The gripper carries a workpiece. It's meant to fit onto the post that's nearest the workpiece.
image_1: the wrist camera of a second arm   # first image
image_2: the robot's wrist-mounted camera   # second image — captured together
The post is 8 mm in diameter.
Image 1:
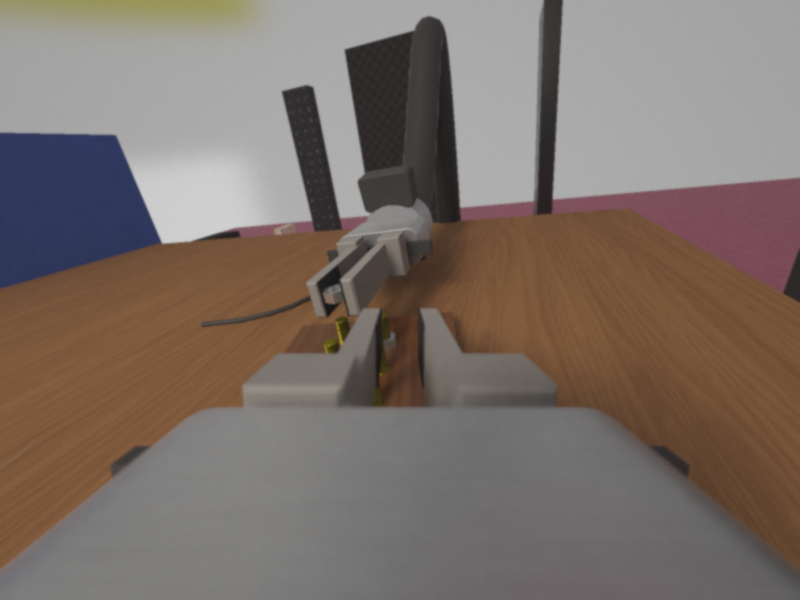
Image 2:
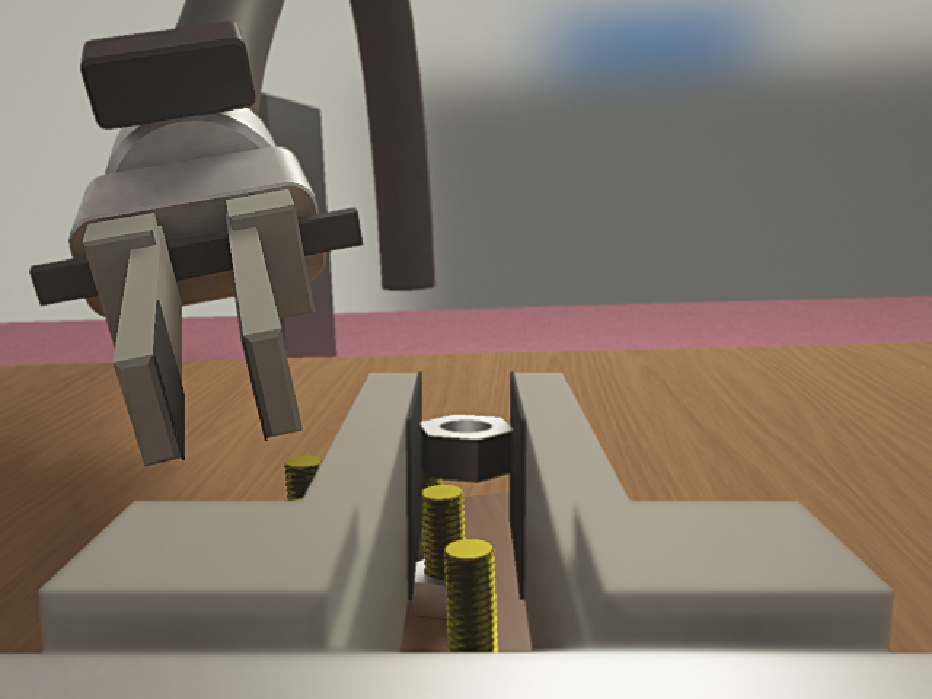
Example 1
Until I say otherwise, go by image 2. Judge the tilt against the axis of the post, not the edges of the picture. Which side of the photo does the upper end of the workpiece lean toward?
The right.
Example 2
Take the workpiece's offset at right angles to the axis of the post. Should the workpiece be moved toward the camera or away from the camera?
away from the camera
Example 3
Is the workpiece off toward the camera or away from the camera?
toward the camera
